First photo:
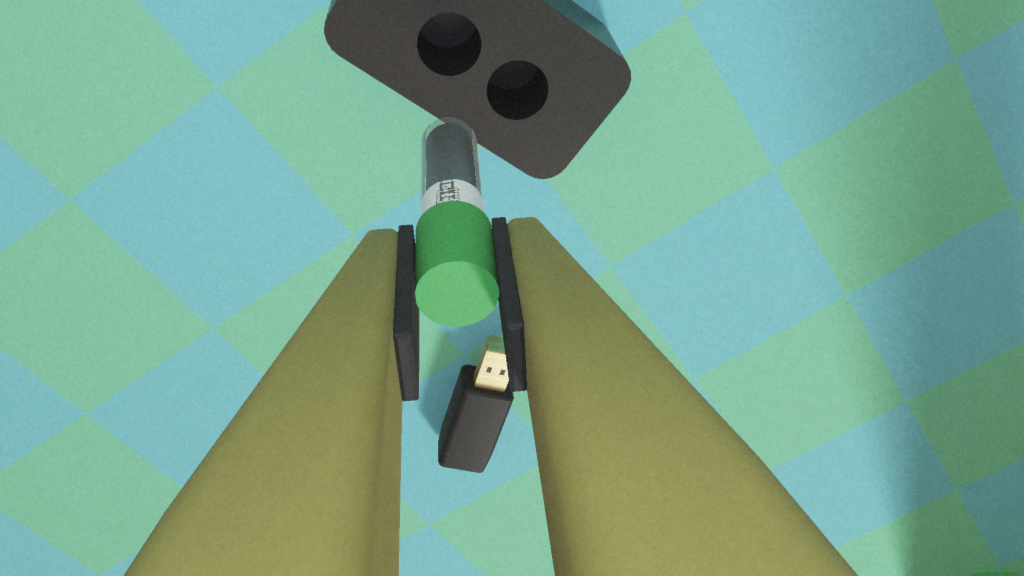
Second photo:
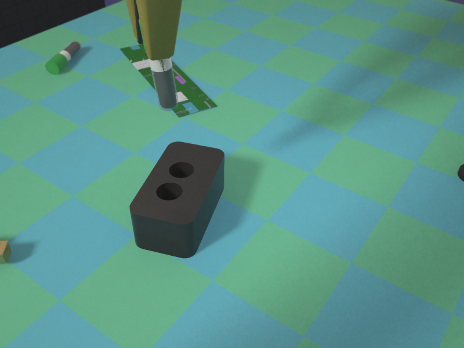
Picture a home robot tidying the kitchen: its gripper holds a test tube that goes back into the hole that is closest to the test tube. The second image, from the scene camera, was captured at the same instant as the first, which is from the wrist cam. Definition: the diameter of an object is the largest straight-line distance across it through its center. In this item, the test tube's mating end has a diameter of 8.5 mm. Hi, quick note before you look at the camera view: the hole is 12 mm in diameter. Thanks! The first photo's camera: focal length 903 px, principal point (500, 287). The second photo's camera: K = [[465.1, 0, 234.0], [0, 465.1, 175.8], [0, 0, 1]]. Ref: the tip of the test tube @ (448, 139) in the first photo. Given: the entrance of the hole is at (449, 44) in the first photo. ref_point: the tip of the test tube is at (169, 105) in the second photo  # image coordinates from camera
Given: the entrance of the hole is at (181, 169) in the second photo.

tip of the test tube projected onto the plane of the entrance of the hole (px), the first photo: (443, 62)
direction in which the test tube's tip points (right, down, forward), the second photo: [0.07, 0.74, 0.67]

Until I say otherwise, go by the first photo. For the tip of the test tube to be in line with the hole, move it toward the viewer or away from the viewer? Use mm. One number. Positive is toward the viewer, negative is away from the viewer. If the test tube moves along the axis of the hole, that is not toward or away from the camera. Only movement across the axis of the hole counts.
3.4
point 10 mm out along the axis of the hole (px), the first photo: (450, 62)
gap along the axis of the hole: 35.9 mm
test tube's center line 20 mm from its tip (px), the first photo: (452, 210)

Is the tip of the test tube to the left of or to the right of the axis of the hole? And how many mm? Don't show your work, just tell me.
left, 1.2 mm

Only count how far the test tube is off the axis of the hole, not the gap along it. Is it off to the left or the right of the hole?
left

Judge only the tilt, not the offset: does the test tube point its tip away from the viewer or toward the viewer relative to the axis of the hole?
toward
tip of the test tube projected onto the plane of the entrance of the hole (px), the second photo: (174, 169)
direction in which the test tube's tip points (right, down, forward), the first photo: [-0.07, -0.62, 0.78]

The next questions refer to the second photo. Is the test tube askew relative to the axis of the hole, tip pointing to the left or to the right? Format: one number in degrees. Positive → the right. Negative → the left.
5

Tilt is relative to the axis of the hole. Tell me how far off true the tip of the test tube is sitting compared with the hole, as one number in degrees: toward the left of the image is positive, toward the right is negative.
-5°
